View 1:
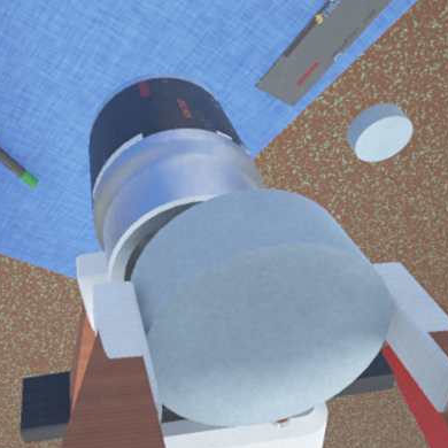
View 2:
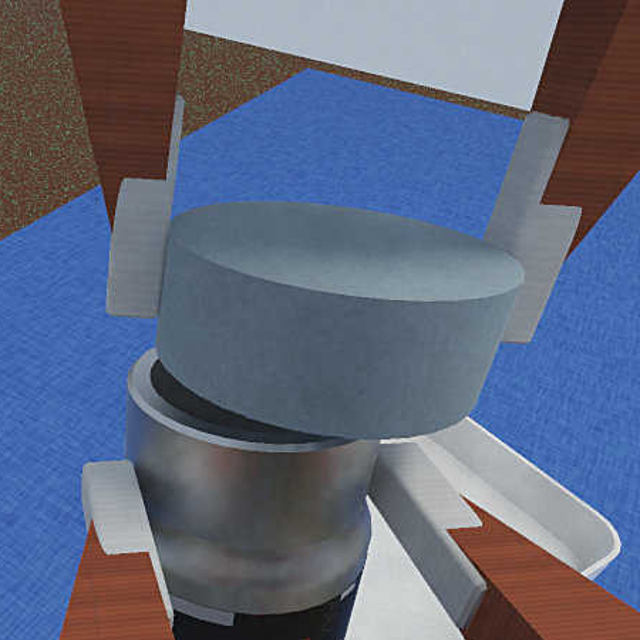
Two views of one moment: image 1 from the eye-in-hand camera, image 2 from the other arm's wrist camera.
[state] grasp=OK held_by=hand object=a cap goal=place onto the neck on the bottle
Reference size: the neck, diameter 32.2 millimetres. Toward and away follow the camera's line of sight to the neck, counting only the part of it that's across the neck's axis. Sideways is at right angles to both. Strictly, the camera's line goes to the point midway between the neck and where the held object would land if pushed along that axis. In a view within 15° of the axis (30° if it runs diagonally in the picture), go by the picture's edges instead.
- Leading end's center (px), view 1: (237, 284)
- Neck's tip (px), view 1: (198, 276)
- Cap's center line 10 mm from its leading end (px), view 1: (256, 323)
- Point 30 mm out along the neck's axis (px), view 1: (240, 415)
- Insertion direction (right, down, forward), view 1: [-0.06, -0.58, 0.81]
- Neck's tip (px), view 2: (254, 379)
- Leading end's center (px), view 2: (307, 359)
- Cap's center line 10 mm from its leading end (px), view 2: (326, 282)
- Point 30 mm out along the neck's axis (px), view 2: (289, 124)
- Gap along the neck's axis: 0.0028 m
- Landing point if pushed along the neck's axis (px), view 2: (303, 380)
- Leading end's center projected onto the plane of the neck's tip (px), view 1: (233, 274)
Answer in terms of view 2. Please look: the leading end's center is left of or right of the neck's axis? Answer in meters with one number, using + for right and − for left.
0.0060
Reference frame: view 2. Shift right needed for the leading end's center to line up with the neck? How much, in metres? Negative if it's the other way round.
-0.0060
